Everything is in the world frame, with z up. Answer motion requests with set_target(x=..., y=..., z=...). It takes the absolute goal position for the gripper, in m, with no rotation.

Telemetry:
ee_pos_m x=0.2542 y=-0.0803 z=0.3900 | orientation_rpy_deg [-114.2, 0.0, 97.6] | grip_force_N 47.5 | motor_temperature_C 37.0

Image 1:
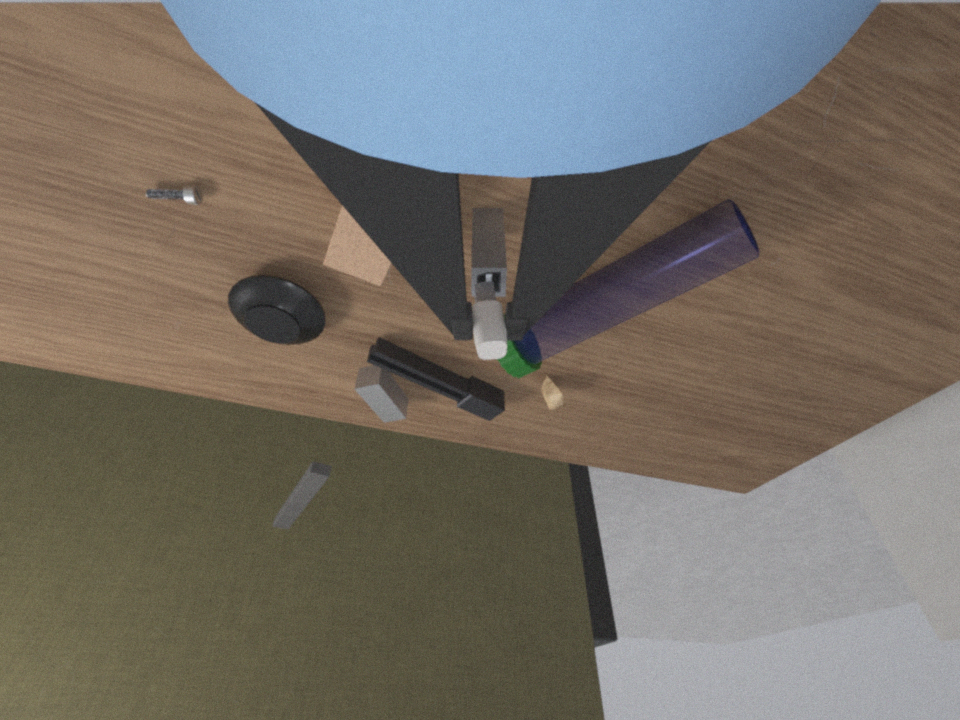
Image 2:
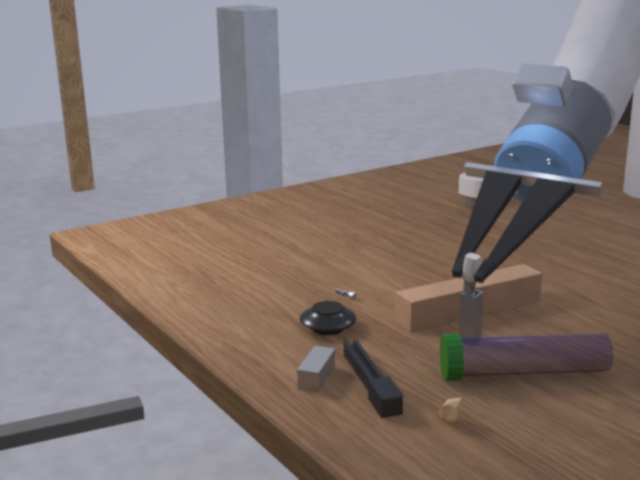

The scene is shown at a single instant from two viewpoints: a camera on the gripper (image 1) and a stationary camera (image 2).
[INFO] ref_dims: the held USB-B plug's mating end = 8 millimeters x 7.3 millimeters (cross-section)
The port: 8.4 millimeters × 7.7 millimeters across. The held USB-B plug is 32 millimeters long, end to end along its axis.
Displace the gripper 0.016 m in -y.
set_target(x=0.2542, y=-0.0963, z=0.3900)
